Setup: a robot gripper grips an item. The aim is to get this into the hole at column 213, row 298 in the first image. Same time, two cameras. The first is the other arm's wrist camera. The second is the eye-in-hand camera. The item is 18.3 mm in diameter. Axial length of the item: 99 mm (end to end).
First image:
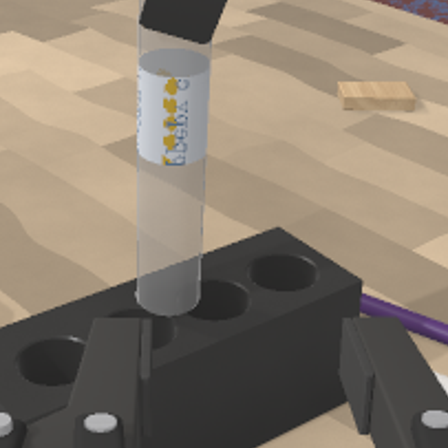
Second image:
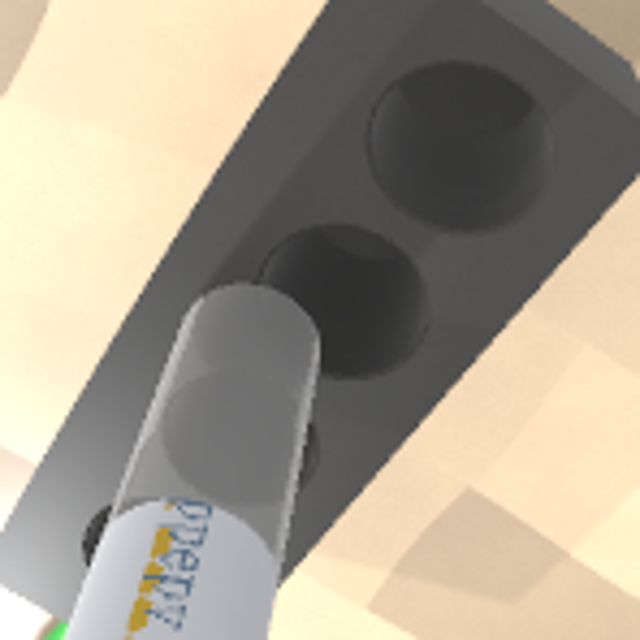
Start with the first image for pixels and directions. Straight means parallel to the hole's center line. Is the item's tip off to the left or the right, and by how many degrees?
The left, 2°

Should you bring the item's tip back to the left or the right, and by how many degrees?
The right, 2°

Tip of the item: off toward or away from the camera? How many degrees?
Away, 4°

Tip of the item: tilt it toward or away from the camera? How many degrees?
Toward, 4°

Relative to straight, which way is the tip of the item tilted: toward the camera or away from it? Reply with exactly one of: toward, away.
away

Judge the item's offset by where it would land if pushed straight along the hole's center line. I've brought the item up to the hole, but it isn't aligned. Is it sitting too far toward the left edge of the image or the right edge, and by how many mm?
The left edge, 13 mm

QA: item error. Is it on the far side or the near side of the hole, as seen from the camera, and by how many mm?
Near side, 1 mm

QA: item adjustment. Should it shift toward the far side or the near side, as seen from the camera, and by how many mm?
Far side, 1 mm

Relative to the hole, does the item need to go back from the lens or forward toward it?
Back from the lens, 1 mm.
